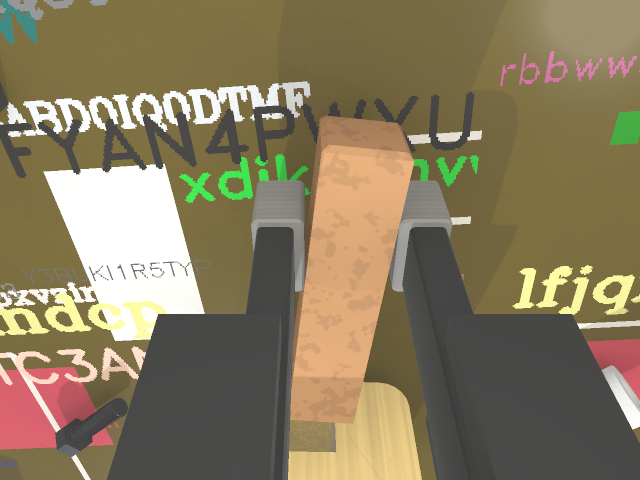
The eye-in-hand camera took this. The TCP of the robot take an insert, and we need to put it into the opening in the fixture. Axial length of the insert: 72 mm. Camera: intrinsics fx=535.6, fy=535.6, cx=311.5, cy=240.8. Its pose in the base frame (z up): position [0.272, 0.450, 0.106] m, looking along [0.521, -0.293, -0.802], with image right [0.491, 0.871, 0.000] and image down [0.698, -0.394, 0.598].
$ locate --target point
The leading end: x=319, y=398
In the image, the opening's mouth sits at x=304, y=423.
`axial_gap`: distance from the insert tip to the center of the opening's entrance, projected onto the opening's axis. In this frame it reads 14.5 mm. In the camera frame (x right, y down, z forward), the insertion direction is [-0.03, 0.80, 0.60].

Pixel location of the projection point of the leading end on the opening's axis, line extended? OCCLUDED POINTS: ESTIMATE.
x=305, y=390
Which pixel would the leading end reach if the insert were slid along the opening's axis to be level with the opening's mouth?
x=317, y=431
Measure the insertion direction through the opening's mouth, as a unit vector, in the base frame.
[0.85, -0.52, 0.00]
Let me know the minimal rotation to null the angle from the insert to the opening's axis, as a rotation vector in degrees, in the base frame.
[2, 3, 4]
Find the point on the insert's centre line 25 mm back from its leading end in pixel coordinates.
x=332, y=325
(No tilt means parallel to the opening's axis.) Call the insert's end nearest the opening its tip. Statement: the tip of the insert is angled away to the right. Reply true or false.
false
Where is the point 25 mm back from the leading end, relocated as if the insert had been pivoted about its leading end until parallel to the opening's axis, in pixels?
x=324, y=329
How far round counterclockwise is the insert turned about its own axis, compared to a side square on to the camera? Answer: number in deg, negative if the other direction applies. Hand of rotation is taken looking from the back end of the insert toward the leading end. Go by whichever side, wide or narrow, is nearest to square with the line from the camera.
9
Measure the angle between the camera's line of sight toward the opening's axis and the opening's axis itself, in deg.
35
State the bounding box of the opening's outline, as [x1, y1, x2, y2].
[271, 397, 336, 452]
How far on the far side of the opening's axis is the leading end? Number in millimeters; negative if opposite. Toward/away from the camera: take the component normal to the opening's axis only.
-2.3
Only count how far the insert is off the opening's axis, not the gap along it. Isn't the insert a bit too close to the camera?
Yes
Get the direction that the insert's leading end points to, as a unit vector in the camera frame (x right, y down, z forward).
[-0.11, 0.83, 0.55]
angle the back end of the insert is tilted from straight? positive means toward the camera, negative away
-3°
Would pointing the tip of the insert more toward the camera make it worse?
Yes
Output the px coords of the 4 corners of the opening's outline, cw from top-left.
x=275, y=397, x=334, y=398, x=336, y=452, x=271, y=451
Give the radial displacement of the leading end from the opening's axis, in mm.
4.3
